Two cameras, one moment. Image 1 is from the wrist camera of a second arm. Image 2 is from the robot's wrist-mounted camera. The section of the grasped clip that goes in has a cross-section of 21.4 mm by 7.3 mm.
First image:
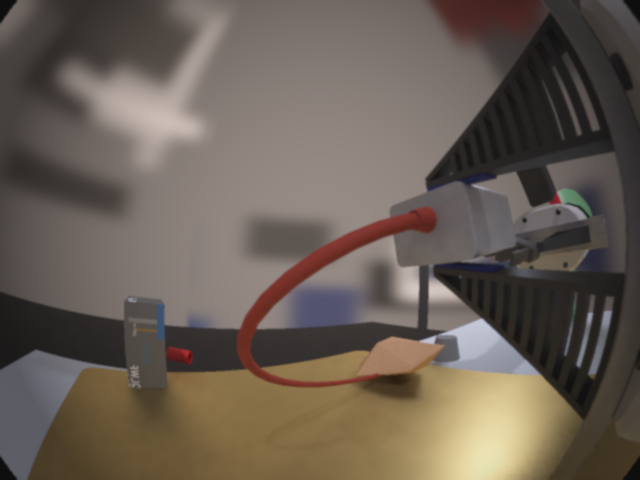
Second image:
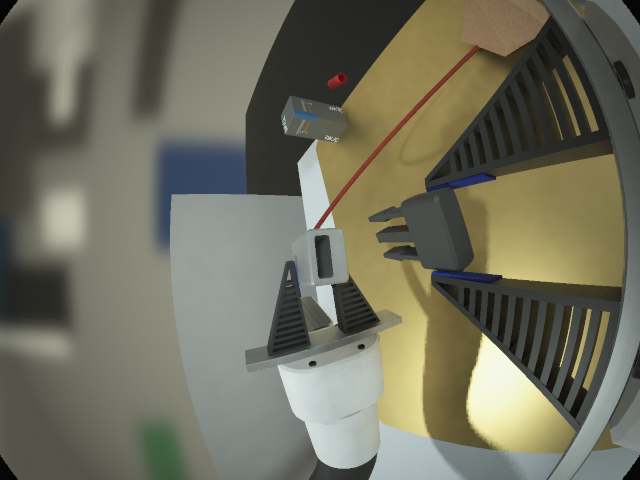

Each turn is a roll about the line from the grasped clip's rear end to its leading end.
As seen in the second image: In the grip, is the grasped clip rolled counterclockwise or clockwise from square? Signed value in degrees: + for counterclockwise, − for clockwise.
22
